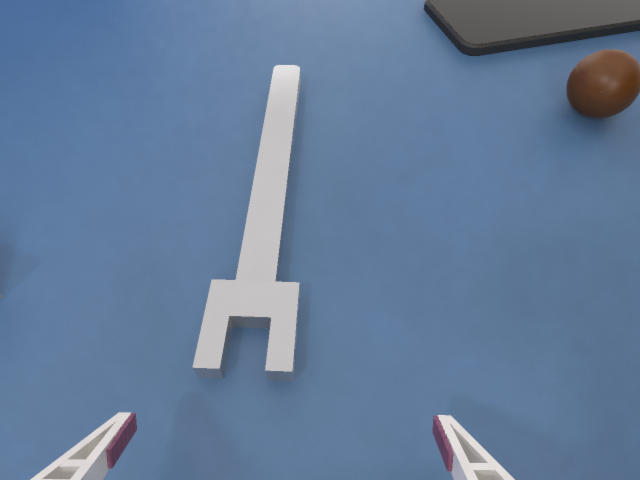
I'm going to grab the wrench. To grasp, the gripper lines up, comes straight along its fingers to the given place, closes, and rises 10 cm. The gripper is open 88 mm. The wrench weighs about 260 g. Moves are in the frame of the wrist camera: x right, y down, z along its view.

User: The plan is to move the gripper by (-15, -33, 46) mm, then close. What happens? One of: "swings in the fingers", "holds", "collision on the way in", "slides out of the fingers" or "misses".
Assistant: holds

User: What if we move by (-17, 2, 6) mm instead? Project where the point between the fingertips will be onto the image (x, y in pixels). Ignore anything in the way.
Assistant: (233, 422)
